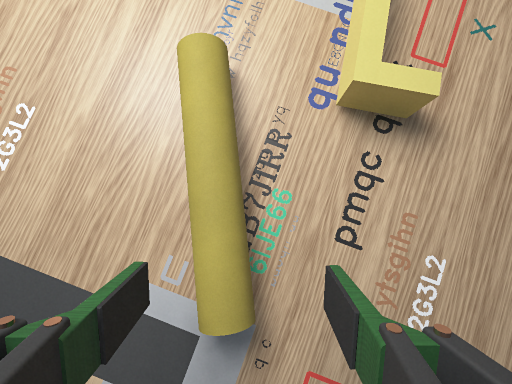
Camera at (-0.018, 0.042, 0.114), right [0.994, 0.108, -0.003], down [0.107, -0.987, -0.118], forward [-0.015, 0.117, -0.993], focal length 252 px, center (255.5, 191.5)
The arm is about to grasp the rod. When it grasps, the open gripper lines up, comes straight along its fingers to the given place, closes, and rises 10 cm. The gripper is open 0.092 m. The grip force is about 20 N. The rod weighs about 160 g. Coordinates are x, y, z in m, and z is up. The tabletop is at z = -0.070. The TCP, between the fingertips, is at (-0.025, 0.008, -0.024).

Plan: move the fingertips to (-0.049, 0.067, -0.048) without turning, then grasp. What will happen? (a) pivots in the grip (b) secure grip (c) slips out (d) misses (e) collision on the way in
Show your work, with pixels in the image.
Open fingertips: (142, 177) and (284, 179)
Their height above the table: 0.022 m
Way in: clear.
The fingers overlap it by 0.017 m from their tips.
Width at the pads: 0.035 m
Once gripped, the pads press on it about 15° from head-on.
Weight: about 160 g
Center of mass: (214, 178)
The pads can hold that.
Answer: b

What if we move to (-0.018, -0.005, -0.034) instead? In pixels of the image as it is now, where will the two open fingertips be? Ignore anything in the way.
(166, 303) and (330, 306)

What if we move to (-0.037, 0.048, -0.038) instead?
(151, 206) and (304, 209)

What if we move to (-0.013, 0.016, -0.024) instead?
(174, 269) and (348, 272)

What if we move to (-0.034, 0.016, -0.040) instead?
(148, 261) and (303, 264)

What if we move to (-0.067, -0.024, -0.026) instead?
(63, 335) and (238, 338)
